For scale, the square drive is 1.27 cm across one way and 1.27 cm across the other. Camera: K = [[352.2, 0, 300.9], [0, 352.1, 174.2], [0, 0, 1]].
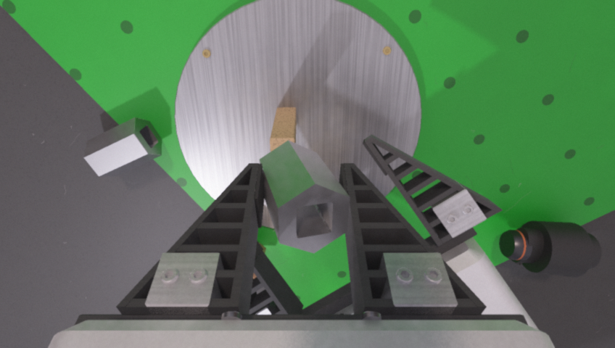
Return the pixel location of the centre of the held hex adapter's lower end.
(288, 170)
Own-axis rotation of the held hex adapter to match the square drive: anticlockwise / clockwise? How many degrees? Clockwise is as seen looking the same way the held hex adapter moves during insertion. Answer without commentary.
0.6° anticlockwise
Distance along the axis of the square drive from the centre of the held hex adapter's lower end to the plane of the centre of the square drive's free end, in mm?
29 mm
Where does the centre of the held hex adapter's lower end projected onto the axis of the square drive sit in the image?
(279, 175)
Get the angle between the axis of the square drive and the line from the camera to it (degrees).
23.0
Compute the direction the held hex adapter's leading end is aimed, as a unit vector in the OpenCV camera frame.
[-0.26, -0.45, 0.85]
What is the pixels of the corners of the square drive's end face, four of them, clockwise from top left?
(269, 138), (294, 137), (295, 160), (270, 160)
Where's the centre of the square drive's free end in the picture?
(282, 149)
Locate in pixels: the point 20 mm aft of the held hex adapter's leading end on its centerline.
(300, 193)
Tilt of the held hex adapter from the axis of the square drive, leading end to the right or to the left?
left
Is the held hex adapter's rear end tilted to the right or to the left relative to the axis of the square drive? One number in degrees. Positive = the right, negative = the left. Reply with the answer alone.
15.2
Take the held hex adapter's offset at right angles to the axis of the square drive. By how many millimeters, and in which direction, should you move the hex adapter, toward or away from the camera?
3 mm away from the camera
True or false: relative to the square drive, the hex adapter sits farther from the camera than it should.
False
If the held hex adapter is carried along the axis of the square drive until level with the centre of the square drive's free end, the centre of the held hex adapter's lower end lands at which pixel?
(290, 145)
